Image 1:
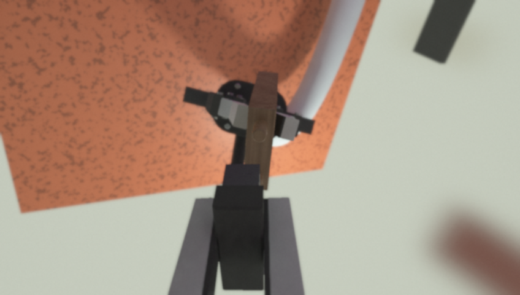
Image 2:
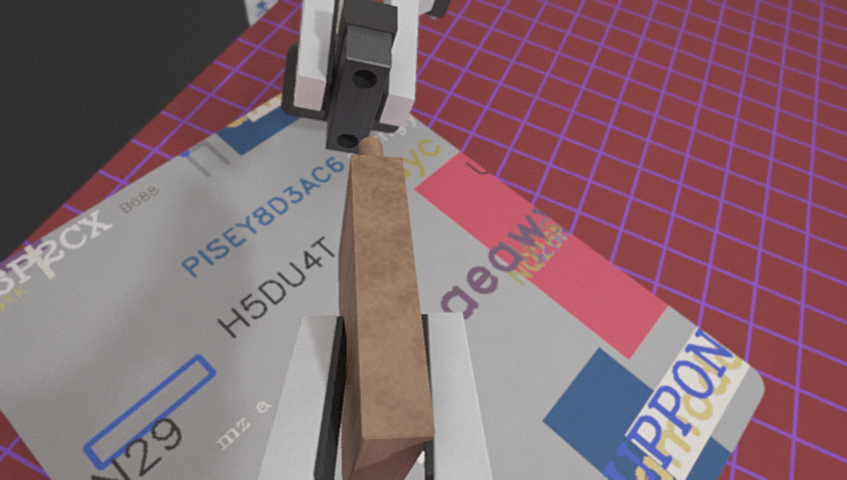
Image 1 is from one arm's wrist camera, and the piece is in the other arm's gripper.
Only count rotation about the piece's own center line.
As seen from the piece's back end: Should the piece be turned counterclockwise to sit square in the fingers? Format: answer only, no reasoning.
Yes
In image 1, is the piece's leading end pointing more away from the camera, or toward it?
Toward
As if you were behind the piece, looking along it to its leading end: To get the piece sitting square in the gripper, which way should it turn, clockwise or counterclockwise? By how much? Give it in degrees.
Counterclockwise, 11°
